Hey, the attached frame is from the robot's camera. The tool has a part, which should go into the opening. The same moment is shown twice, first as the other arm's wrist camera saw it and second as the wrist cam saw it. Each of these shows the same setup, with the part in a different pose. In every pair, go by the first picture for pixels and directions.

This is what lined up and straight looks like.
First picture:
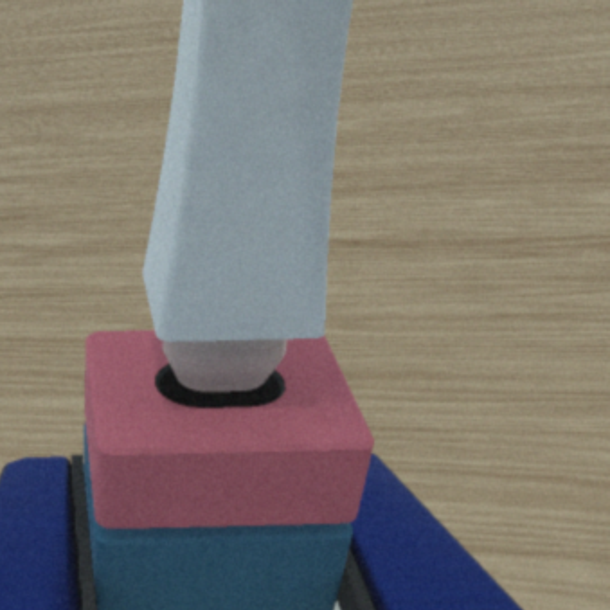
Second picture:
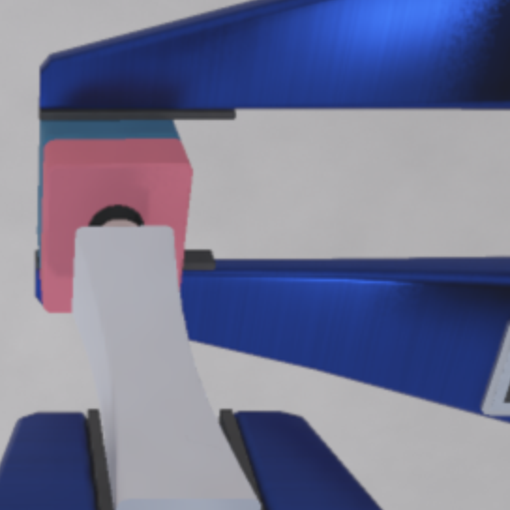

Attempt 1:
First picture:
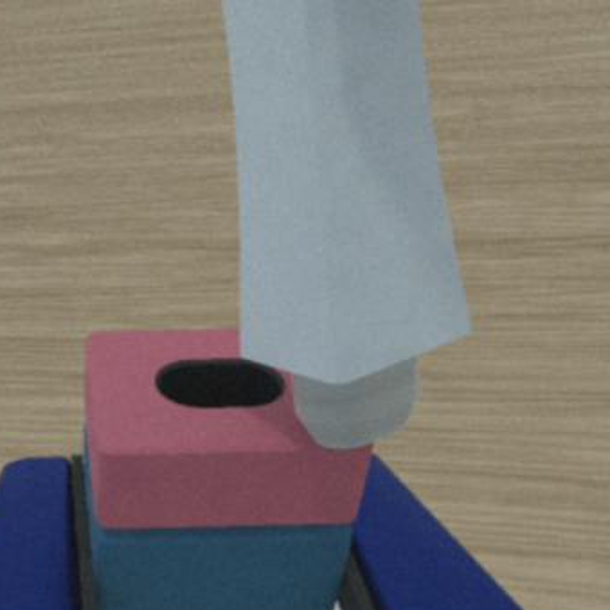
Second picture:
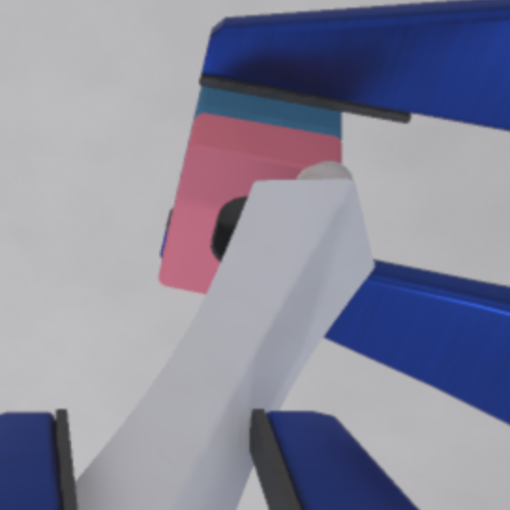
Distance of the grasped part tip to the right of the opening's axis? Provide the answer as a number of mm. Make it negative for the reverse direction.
11.8

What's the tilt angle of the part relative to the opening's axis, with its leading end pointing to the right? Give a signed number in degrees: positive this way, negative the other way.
15.0

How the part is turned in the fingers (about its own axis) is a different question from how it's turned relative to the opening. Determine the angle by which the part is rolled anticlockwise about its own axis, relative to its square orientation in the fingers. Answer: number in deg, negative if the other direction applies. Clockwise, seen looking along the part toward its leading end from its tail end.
26.4

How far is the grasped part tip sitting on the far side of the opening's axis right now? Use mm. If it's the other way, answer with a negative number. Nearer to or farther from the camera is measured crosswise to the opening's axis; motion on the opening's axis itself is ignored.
-5.3
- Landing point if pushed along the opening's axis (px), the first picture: (358, 440)
